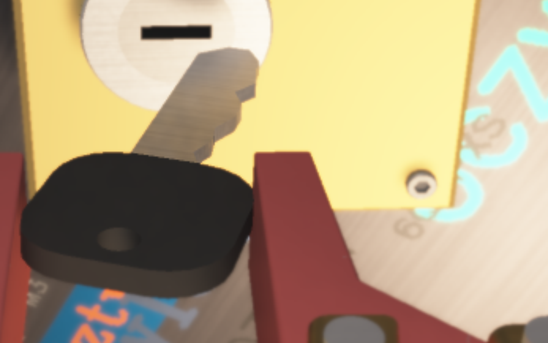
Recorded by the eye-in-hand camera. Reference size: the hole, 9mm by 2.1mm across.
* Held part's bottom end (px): (239, 55)
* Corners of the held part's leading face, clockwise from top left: (228, 46), (249, 49), (249, 63), (228, 60)
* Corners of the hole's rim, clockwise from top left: (140, 25), (212, 24), (212, 38), (140, 40)
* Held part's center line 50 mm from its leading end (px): (108, 269)
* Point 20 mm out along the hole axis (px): (181, 117)
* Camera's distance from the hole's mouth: 16.5 cm
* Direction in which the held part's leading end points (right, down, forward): [0.29, -0.43, 0.85]
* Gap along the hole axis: 6.1 mm
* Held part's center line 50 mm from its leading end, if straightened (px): (276, 329)
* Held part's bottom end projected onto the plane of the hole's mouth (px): (235, 31)

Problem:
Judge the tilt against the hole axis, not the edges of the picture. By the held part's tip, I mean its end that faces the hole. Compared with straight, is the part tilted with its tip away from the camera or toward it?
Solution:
It's tilted with its tip away from the camera.

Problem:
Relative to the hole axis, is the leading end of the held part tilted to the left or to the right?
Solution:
Right
